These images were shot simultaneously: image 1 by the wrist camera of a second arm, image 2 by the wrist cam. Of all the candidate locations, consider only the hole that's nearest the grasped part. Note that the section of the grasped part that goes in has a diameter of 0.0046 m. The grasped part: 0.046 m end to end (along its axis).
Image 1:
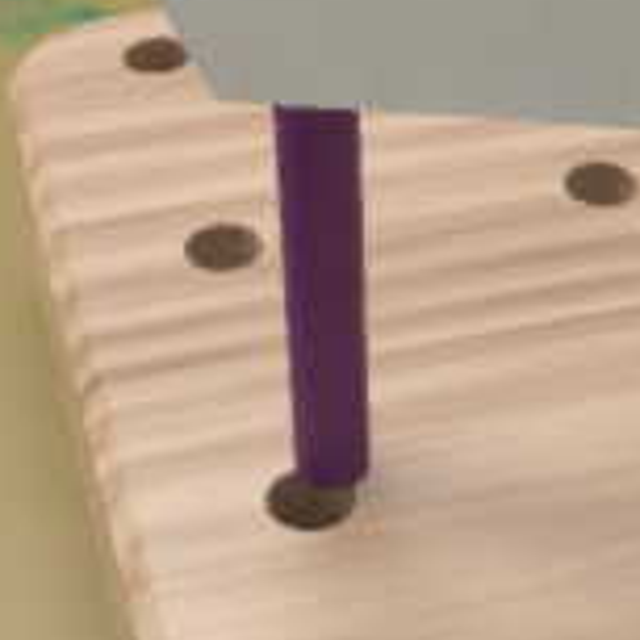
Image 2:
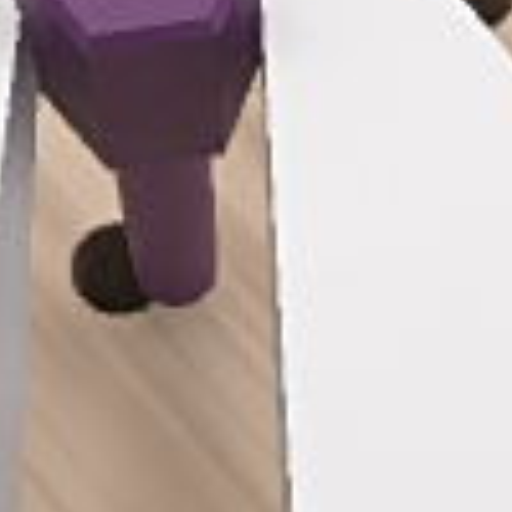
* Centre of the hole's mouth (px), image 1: [311, 498]
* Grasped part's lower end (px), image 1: [332, 463]
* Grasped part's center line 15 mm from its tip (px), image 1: [323, 267]
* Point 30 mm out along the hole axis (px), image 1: [287, 72]
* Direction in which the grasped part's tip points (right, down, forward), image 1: [0.04, 0.69, 0.72]
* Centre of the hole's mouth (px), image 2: [119, 268]
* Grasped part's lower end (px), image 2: [176, 267]
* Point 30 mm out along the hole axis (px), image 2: [78, 88]
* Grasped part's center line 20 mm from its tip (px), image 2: [161, 157]
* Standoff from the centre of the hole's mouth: 0.2 mm
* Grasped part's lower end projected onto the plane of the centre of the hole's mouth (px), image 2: [176, 267]
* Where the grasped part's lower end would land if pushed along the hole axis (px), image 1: [332, 465]
